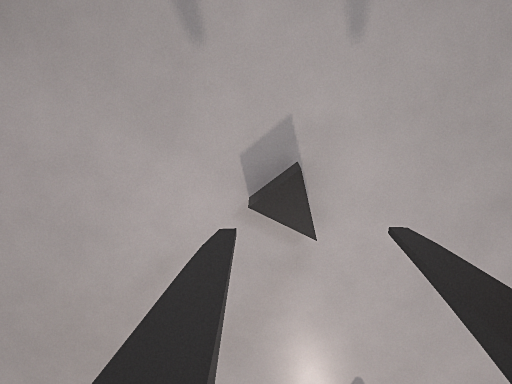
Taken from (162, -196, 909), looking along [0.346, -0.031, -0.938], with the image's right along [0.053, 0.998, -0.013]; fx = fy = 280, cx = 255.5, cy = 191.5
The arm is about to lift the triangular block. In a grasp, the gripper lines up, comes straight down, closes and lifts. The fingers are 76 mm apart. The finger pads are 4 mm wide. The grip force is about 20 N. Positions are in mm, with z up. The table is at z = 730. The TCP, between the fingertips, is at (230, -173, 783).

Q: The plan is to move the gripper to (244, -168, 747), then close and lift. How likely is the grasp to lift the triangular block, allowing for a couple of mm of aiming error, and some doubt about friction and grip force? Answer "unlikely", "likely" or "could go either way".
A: could go either way

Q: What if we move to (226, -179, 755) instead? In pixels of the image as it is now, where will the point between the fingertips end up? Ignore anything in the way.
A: (294, 201)

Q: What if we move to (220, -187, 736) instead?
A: (278, 182)
